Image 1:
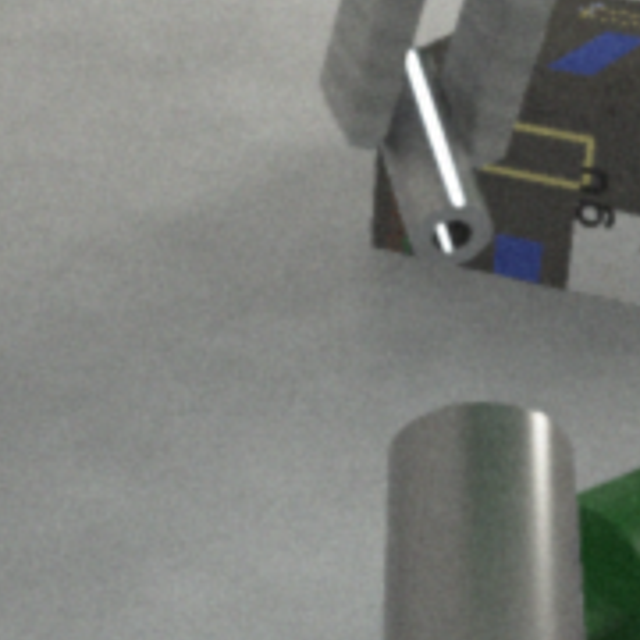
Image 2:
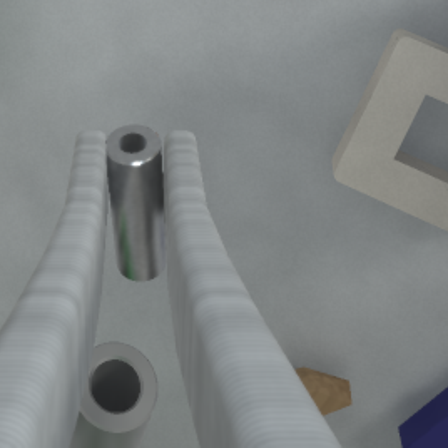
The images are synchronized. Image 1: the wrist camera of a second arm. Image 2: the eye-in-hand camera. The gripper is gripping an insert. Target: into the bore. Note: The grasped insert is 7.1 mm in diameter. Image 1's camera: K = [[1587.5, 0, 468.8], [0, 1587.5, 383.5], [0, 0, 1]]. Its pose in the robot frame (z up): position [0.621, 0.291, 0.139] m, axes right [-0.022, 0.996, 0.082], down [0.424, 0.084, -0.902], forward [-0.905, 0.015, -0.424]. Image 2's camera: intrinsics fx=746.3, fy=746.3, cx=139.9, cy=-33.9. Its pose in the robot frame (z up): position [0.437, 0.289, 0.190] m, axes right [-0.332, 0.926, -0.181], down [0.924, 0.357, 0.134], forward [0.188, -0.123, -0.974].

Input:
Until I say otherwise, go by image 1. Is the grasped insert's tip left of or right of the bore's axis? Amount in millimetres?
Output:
left, 2.2 mm
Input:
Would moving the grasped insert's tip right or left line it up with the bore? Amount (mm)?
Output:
right, 2.2 mm
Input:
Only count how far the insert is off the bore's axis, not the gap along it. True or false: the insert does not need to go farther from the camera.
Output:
True
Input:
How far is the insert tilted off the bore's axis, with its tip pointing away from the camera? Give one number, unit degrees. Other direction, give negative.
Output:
-1
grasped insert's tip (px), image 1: (452, 235)
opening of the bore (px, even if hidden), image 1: (481, 454)
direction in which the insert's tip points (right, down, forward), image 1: [0.24, 0.75, -0.62]
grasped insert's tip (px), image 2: (141, 259)
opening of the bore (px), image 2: (116, 384)
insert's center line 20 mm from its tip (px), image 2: (133, 154)
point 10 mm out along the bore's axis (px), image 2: (125, 352)
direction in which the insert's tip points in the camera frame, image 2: [0.05, 0.86, 0.51]
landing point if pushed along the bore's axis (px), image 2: (115, 350)
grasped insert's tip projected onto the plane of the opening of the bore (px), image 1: (451, 491)
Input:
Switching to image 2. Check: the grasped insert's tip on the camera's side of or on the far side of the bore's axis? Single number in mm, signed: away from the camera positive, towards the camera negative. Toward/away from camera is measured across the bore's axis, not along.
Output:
4.8
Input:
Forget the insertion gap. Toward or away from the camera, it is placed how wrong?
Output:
Too far away from the camera
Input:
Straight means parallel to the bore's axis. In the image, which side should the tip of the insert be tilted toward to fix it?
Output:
Left
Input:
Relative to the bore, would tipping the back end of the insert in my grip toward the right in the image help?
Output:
Yes
